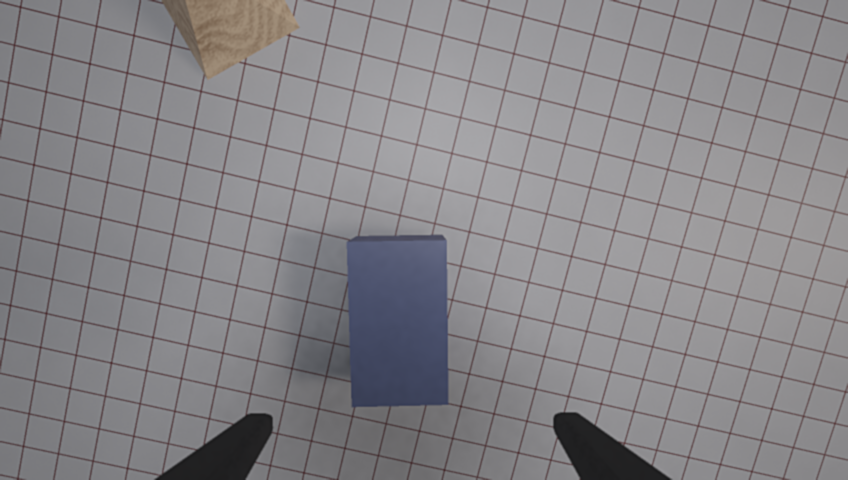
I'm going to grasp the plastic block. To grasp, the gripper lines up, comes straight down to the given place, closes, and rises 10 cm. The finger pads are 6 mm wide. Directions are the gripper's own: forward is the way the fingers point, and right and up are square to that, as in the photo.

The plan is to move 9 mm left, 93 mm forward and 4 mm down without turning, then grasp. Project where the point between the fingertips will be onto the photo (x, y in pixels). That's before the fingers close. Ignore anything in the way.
[395, 331]

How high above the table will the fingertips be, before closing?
40 mm

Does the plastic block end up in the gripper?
No

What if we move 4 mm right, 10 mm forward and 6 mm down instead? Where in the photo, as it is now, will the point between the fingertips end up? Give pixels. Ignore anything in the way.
[428, 426]

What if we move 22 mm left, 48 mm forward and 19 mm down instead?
[355, 409]

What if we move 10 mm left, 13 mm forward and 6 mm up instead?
[378, 381]

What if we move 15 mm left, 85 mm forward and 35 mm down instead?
[382, 403]

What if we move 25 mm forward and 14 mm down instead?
[414, 426]
